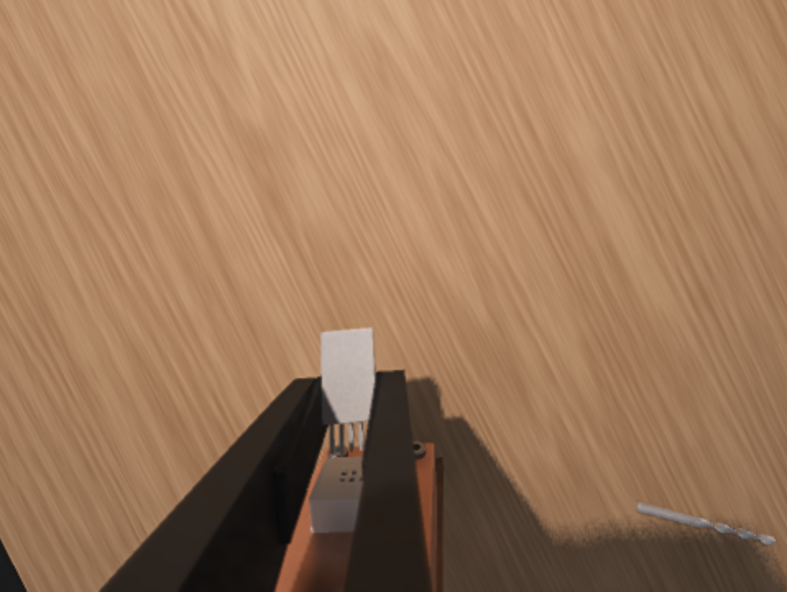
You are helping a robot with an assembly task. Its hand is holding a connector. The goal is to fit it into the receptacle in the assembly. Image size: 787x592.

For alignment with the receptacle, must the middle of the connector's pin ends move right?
Yes
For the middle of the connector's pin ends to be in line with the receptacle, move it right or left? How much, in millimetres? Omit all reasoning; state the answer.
2.2 mm right
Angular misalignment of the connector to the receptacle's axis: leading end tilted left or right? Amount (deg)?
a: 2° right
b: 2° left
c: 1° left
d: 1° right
b
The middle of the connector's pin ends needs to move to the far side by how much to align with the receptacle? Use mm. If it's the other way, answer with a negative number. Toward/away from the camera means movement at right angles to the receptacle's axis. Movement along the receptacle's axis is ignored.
-0.5
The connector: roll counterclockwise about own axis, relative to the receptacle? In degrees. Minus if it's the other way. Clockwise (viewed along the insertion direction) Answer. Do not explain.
5
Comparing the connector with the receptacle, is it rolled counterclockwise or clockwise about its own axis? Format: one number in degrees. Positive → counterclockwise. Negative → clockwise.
5
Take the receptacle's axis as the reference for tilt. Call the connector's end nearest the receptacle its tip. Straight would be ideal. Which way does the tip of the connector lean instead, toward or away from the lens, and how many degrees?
Toward the lens, 15°
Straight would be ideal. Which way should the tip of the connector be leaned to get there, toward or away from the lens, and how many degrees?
Away from the lens, 15°
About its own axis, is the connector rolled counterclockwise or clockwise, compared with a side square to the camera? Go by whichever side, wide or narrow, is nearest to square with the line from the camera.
Clockwise
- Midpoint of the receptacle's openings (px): (362, 475)
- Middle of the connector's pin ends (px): (352, 449)
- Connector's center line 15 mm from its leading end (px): (350, 387)
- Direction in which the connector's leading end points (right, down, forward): [0.08, 0.97, -0.23]
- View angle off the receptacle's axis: 56°
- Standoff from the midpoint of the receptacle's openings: 7.1 mm
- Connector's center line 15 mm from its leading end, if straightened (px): (348, 392)
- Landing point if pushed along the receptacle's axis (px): (353, 476)
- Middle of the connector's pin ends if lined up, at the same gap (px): (360, 449)
